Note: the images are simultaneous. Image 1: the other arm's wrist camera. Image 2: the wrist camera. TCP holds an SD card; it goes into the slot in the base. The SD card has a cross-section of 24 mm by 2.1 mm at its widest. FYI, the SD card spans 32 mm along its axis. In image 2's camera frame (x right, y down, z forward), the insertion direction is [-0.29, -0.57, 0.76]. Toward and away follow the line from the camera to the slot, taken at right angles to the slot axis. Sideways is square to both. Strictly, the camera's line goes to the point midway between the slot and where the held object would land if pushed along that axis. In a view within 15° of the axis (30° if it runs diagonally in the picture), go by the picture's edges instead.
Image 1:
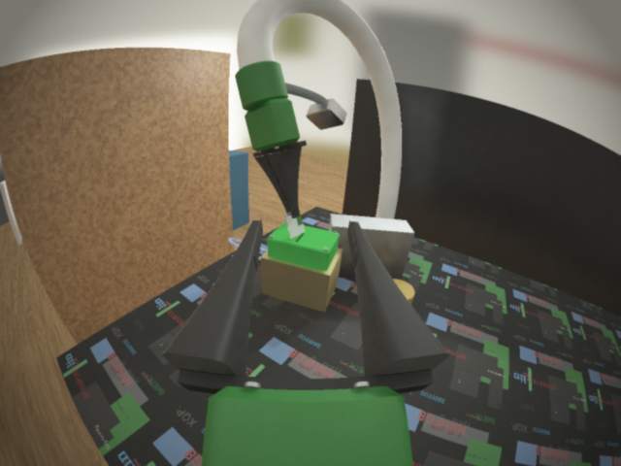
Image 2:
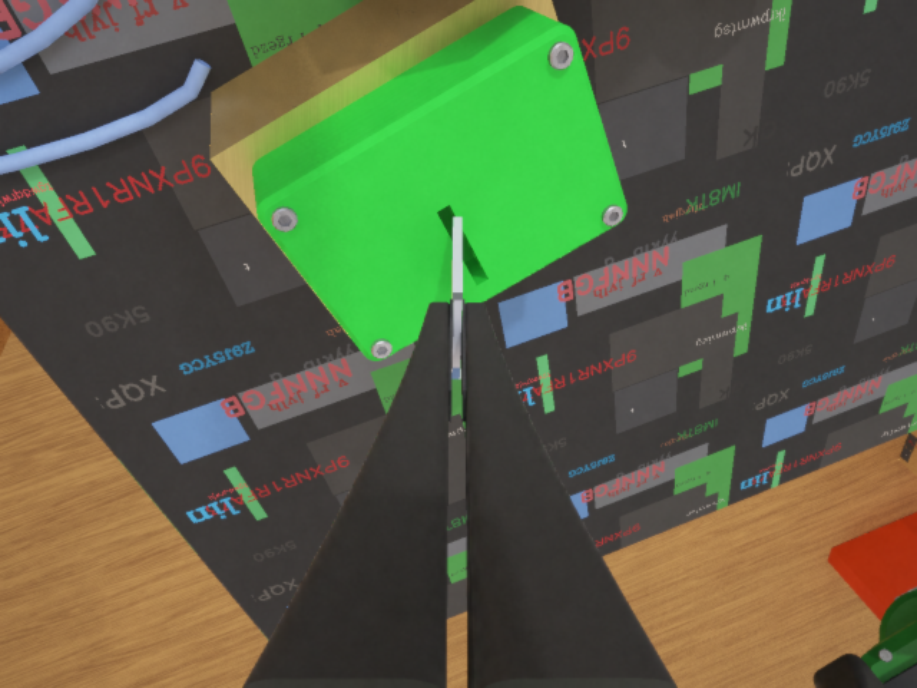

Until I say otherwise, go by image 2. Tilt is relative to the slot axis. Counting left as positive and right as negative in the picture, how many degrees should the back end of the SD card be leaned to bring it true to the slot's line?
-18°

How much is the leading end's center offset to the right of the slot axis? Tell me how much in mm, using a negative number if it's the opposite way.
-3

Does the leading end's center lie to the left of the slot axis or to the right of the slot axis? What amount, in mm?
left, 3 mm

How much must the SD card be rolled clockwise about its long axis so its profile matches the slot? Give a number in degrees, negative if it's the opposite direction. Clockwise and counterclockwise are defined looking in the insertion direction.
-25
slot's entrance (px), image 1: (299, 237)
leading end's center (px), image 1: (297, 235)
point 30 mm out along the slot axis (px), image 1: (301, 216)
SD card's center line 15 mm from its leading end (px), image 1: (295, 224)
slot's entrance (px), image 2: (463, 247)
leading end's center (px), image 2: (456, 257)
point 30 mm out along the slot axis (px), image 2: (503, 307)
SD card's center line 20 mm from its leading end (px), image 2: (456, 307)
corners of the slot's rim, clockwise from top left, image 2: (436, 212), (449, 204), (488, 279), (476, 285)
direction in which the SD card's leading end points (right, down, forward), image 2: [-0.01, -0.69, 0.73]
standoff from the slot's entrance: 3 mm
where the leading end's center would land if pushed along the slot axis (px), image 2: (453, 252)
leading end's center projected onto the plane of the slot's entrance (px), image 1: (297, 236)

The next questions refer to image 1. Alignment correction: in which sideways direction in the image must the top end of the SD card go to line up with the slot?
Right

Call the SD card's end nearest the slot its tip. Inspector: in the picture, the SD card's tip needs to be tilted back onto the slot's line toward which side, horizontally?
Left
